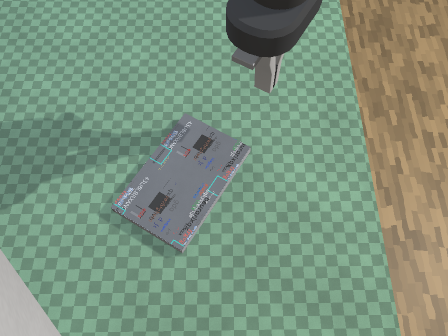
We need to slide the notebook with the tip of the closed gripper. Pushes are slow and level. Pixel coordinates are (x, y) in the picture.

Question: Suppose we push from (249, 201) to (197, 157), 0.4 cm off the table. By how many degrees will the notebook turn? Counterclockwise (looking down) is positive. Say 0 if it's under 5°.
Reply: 28
